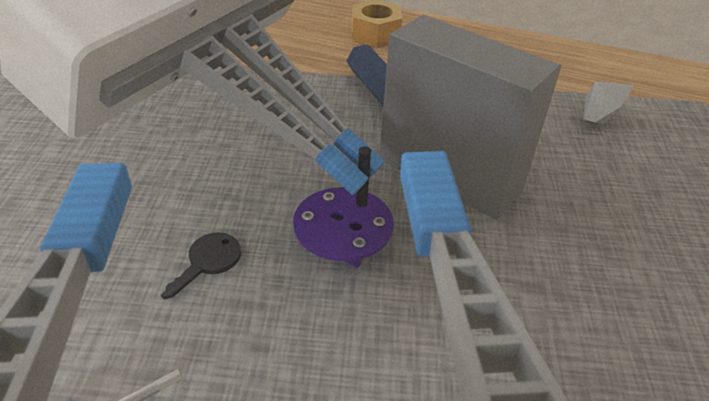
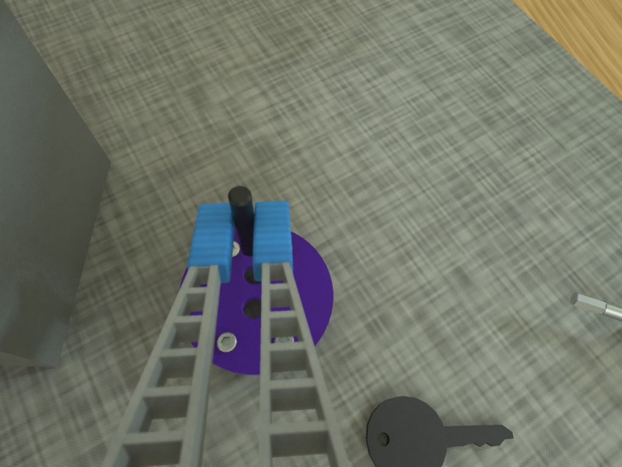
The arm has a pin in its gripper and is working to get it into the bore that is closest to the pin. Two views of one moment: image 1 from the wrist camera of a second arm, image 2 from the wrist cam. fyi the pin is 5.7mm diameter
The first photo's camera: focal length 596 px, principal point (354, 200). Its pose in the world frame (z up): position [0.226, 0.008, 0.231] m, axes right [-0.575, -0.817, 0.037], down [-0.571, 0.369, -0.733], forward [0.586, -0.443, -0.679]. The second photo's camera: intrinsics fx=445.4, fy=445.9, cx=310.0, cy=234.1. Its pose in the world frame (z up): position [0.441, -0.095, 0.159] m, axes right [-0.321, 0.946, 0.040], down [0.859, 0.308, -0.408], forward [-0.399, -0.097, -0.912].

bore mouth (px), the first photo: (355, 225)
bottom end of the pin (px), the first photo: (361, 204)
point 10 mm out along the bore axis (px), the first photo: (356, 211)
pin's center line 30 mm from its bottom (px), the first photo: (364, 156)
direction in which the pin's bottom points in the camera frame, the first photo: [-0.03, 0.73, 0.68]
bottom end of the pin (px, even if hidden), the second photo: (250, 248)
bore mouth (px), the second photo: (254, 274)
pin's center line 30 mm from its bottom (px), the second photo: (241, 203)
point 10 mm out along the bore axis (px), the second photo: (251, 264)
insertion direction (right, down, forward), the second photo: [-0.04, 0.41, 0.91]
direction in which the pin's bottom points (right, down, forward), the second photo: [-0.05, 0.41, 0.91]
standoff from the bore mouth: 16.2 mm
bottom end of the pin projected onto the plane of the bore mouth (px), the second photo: (254, 266)
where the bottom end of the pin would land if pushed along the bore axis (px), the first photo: (360, 227)

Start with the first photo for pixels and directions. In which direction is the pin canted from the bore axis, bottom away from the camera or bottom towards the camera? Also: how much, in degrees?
0°

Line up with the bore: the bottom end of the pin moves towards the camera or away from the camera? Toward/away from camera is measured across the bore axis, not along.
away

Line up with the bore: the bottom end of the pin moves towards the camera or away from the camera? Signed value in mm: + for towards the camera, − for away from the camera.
-1.5
